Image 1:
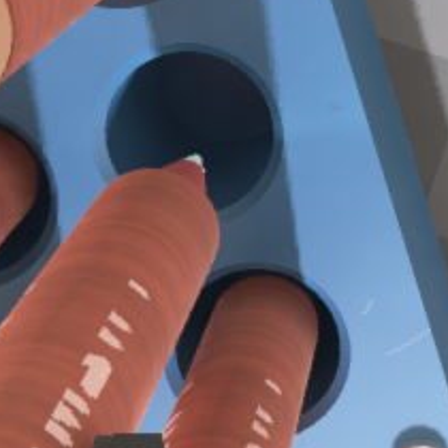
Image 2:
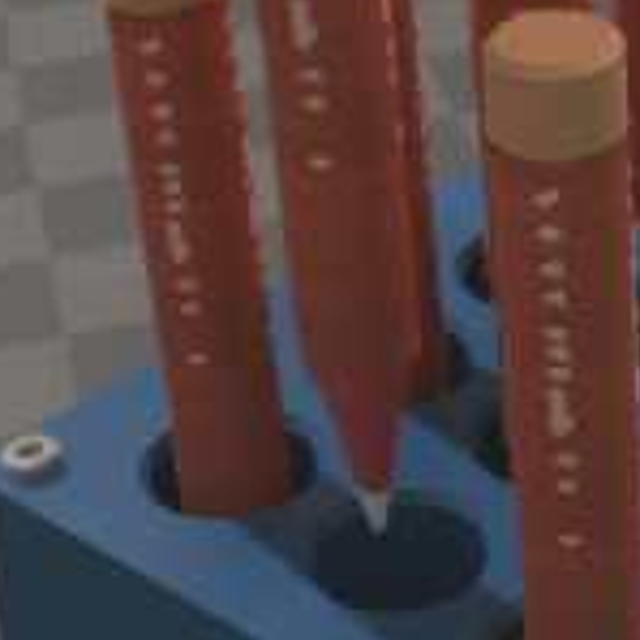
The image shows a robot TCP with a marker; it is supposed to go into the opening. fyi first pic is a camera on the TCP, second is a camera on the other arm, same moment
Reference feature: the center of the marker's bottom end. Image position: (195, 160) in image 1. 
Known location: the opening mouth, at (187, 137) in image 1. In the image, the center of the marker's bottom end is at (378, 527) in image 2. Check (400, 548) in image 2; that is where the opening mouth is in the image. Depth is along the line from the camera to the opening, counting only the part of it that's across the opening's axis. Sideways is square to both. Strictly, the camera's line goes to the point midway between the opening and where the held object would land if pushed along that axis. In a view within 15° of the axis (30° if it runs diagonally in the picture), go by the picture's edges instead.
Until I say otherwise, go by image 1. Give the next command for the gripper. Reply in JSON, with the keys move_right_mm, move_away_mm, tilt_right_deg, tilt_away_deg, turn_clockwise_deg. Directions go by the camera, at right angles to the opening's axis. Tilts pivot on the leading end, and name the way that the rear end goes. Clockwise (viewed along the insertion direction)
{"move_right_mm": -2.1, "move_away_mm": -1.0, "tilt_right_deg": 0, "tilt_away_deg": 0, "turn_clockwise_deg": 0}
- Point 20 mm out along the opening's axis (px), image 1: (149, 197)
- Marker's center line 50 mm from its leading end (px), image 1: (76, 362)
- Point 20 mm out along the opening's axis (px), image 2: (383, 389)
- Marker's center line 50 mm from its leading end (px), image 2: (333, 103)
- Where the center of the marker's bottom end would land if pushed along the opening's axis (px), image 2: (380, 543)
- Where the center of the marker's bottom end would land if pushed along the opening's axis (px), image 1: (199, 154)

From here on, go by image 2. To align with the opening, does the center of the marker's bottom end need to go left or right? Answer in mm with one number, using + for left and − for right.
-2.0

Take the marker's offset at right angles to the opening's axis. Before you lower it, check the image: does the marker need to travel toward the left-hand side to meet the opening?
No
